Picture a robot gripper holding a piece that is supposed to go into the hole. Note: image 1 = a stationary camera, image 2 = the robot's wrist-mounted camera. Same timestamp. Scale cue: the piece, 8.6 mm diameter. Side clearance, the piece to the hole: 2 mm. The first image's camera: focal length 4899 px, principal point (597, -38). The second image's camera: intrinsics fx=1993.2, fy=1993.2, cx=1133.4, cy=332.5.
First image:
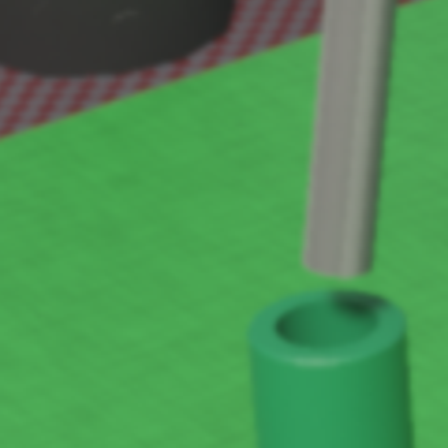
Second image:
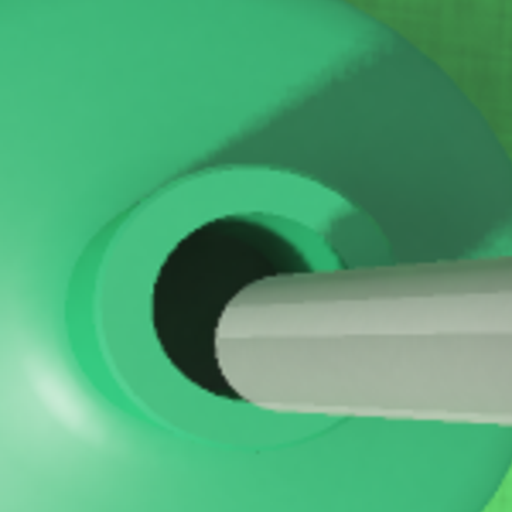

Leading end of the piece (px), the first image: (337, 264)
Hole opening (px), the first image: (326, 323)
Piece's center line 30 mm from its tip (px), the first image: (359, 25)
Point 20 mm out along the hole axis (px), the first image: (315, 174)
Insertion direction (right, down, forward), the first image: [0.04, 0.92, 0.40]
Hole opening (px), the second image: (256, 307)
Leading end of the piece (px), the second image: (287, 343)
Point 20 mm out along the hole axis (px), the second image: (306, 303)
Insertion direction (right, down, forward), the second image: [-0.52, 0.00, 0.85]
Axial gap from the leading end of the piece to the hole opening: 8.6 mm
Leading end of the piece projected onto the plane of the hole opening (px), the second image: (267, 342)
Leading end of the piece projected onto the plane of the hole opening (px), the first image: (342, 328)
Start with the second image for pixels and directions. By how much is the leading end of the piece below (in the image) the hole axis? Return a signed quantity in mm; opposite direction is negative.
2.3
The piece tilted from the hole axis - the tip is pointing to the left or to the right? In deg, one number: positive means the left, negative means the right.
11.0
